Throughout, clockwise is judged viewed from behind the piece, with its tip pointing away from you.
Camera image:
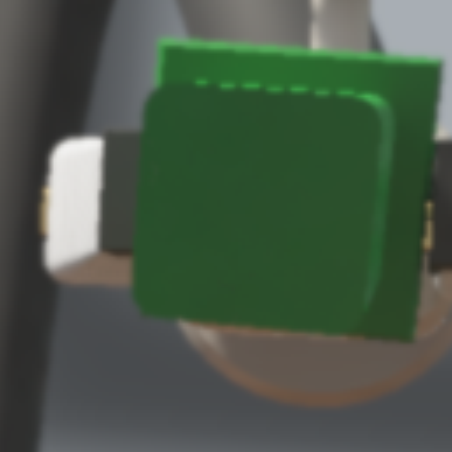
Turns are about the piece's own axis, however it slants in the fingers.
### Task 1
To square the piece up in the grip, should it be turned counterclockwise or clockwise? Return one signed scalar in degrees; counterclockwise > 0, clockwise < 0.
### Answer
-3
